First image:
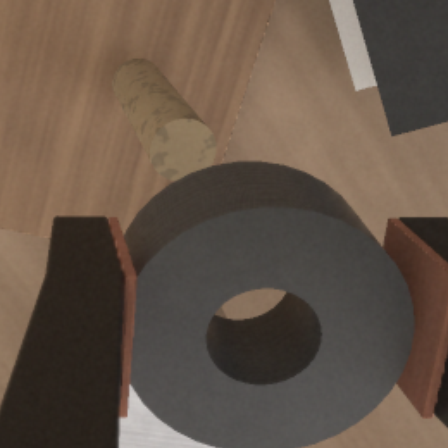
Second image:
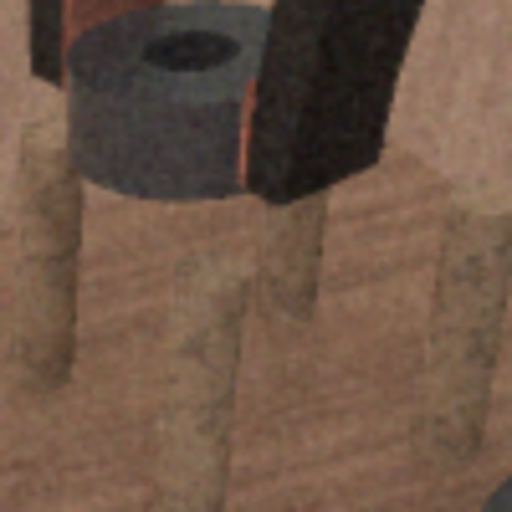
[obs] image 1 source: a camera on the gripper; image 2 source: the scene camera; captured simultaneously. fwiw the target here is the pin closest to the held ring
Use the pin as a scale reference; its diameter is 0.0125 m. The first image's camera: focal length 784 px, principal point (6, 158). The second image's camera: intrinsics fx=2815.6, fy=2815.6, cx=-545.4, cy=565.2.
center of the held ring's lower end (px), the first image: (240, 277)
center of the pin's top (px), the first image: (183, 150)
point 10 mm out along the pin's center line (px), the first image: (195, 168)
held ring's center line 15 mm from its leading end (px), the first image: (260, 330)
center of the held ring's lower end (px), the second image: (191, 146)
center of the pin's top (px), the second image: (211, 269)
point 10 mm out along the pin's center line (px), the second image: (216, 219)
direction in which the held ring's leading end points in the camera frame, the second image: [0.15, 0.82, 0.55]
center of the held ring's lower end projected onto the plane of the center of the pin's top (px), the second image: (177, 299)
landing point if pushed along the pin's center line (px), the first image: (196, 205)
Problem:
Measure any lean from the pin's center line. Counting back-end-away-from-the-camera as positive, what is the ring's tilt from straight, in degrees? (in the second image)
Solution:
2 degrees
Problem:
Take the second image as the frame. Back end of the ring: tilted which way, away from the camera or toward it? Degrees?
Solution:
Away from the camera, 2°
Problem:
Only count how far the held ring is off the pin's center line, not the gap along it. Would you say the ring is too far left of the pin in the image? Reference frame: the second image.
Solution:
Yes
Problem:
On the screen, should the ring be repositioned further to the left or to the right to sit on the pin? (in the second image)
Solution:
It should be repositioned further to the right.
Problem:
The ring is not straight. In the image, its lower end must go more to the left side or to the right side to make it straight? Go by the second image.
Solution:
left
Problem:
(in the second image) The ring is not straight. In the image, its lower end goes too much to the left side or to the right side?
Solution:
right
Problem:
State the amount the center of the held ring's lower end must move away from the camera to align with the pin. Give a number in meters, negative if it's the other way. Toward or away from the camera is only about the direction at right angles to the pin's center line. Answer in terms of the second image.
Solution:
0.0104
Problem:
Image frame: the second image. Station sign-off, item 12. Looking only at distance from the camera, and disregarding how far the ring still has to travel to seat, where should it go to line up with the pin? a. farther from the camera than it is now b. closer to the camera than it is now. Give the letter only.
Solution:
a
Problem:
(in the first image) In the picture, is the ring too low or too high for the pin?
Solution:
It's too low in the picture.
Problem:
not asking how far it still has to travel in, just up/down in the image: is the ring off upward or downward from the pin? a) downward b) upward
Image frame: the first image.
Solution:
a
